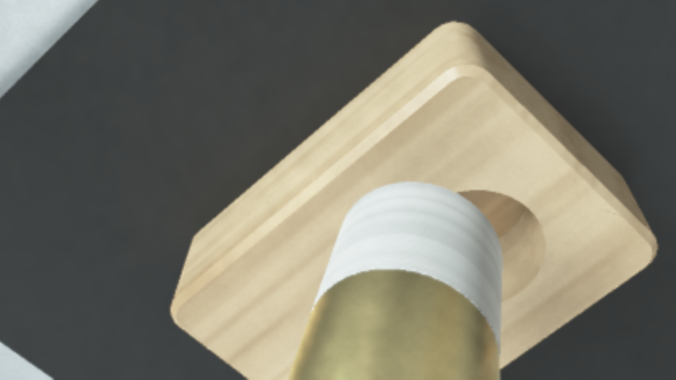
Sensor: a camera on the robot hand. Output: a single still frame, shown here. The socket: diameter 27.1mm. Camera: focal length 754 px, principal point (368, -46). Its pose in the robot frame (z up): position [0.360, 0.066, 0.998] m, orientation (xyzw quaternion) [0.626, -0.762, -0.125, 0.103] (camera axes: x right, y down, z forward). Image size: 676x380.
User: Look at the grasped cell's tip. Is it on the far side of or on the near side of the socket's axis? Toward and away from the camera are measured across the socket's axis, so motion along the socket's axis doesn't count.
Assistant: Near side

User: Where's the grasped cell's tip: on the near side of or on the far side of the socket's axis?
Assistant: Near side

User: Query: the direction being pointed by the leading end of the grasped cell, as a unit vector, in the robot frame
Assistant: [-0.07, -0.18, -0.98]

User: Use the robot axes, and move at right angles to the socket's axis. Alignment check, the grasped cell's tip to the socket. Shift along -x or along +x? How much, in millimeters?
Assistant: -x, 17.6 mm

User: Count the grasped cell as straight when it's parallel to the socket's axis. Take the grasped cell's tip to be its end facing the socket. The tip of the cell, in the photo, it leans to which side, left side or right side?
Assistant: right

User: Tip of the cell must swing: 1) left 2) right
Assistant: 1

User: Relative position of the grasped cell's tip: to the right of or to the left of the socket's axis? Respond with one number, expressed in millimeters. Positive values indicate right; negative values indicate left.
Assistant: -9.3

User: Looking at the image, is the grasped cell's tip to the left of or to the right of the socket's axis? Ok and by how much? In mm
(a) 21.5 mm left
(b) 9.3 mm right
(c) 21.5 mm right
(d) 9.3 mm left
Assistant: d

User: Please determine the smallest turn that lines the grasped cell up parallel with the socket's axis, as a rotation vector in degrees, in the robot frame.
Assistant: [10, -4, 0]

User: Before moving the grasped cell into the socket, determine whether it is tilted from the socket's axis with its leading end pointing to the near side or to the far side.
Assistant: Far side
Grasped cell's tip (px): (419, 252)
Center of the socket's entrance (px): (474, 250)
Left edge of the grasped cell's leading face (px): (341, 252)
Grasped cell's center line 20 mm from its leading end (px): (401, 350)
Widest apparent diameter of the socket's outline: 143 px
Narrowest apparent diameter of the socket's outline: 117 px
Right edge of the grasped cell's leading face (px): (502, 251)
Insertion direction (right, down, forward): [0.00, -0.32, 0.95]
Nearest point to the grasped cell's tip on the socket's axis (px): (489, 329)
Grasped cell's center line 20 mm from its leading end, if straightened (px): (429, 356)
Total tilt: 11°
